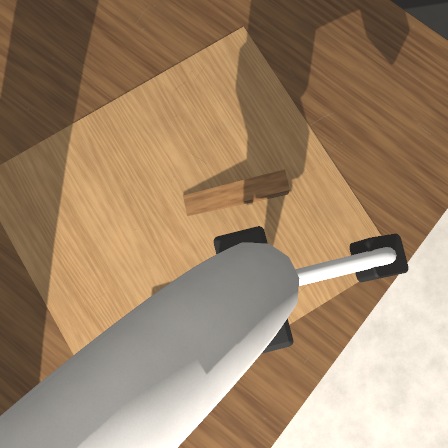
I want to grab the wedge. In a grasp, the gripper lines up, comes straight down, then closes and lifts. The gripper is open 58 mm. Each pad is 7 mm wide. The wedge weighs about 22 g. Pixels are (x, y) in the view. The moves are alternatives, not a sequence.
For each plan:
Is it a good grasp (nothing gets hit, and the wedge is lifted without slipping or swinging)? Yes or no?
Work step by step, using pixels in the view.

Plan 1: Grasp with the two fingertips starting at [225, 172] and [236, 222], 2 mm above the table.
Way in: clear.
The fingers overlap it by 11 mm from their tips.
Width at the pads: 23 mm
Once gripped, the pads press on it head-on.
Weight: about 22 g
Center of mass: [248, 190], 20 mm horizontally from the middle of where it's gripped
The pads can hold that.
Answer: Yes

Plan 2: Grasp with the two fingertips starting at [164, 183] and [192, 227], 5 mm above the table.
Way in: clear.
Between the pads: nothing. They close 2 mm short of it.
Answer: No

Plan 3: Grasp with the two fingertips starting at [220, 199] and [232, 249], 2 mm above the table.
Way in: a finger hits the wedge at [222, 196].
Answer: No

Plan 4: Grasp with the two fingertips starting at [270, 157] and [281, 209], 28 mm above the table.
Way in: clear.
Between the pads: nothing. They close 5 mm short of it.
Answer: No
